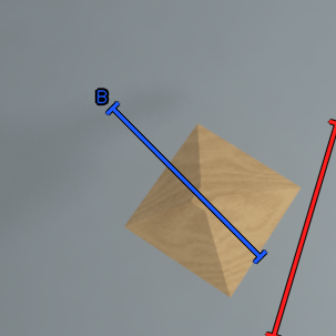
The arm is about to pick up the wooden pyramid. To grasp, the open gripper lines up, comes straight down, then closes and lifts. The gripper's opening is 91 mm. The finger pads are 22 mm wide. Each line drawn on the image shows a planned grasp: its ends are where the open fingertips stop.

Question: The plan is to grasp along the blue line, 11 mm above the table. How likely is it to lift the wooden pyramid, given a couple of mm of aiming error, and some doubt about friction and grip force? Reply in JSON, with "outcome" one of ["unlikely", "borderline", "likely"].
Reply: {"outcome": "unlikely"}
